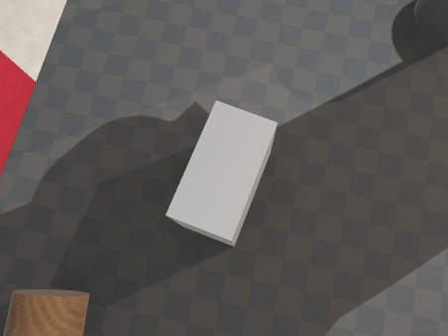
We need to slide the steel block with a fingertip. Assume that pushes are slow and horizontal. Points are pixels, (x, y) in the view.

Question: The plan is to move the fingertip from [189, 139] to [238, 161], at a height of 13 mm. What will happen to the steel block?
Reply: It slides, and turns clockwise by about 35° (seen from above).
